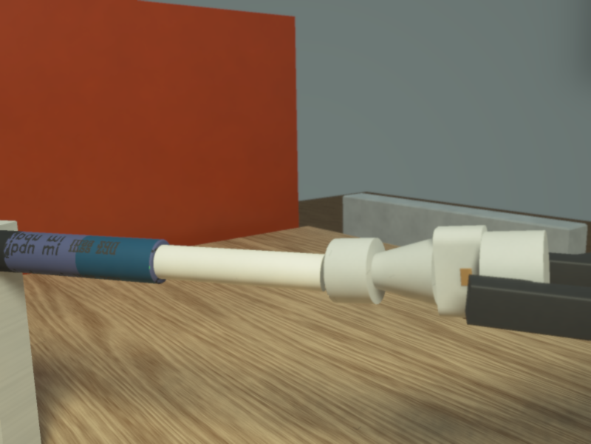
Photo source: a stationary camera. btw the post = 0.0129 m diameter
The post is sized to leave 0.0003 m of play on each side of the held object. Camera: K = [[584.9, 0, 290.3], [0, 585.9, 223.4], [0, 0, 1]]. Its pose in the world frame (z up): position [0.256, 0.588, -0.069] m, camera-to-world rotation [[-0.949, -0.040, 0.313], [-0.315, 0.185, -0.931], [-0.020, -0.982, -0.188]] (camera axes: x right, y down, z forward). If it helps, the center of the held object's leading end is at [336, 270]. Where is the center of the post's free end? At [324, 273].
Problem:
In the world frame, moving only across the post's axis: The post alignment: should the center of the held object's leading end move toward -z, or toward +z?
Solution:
-z
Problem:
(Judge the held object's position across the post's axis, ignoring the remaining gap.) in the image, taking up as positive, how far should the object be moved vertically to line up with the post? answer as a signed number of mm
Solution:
-1 mm
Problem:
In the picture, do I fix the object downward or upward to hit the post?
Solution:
Fix it downward in the picture.
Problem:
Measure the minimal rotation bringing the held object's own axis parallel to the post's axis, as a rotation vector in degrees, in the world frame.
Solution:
[0, -6, 8]
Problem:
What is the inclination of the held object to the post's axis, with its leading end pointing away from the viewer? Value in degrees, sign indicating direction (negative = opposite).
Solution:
9
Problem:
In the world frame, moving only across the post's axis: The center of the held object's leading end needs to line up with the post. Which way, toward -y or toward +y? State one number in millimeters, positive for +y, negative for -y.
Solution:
2
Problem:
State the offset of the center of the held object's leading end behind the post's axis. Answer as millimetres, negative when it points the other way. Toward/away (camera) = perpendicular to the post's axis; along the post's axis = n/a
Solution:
1
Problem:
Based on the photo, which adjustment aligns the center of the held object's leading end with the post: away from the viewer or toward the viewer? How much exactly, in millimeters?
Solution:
Toward, 1 mm
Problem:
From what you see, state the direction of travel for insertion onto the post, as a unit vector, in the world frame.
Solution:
[1.00, 0.00, 0.00]
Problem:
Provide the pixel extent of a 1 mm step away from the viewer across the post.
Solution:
0.7
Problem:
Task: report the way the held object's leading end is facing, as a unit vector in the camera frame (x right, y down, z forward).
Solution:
[-0.89, 0.03, 0.46]
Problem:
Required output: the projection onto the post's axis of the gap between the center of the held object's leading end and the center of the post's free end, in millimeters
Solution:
4 mm
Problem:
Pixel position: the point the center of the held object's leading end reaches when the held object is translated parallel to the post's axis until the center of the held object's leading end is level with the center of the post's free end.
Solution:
[325, 269]
